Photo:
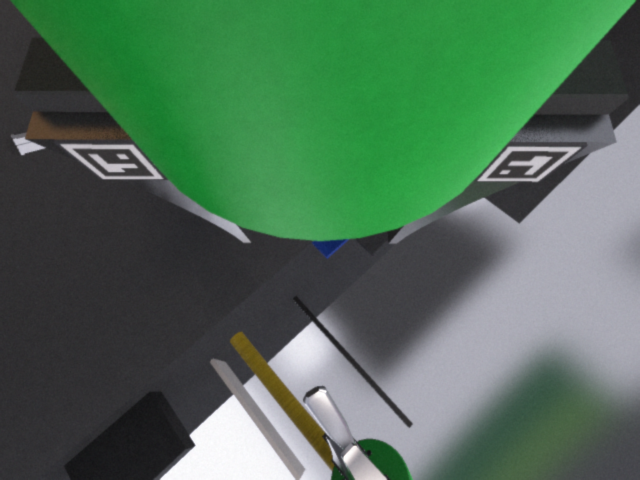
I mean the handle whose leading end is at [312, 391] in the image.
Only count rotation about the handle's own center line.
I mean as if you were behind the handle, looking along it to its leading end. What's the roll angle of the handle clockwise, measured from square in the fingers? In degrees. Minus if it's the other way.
-15
